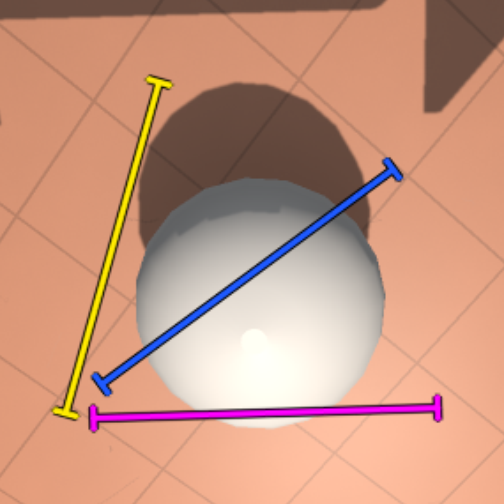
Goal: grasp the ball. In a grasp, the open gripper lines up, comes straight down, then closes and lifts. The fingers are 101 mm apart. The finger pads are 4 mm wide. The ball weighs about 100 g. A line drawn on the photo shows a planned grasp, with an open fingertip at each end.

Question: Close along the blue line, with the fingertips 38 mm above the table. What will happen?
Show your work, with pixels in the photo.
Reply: Open fingertips: (101, 384) and (393, 169)
Way in: clear.
The fingers overlap it by 30 mm from their tips.
Width at the pads: 66 mm
Once gripped, the pads press on it about 20° from head-on.
Weight: about 100 g
Center of mass: (261, 305), 9 mm horizontally from the middle of where it's gripped
The pads can hold that.
Answer: It's held firmly, and lifts cleanly.
